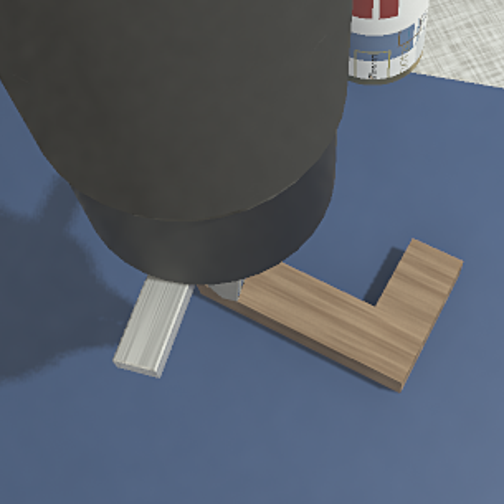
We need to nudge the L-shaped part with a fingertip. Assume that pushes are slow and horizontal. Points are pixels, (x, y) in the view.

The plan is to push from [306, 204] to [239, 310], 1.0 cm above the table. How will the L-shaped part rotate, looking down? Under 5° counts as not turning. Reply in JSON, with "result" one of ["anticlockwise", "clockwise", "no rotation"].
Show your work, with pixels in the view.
In the view, it goes mostly down.
The center of mass is at [340, 306].
The push's line passes left of the center of mass.
Pushing down, left of the center of mass, turns it counterclockwise.
Answer: {"result": "anticlockwise"}
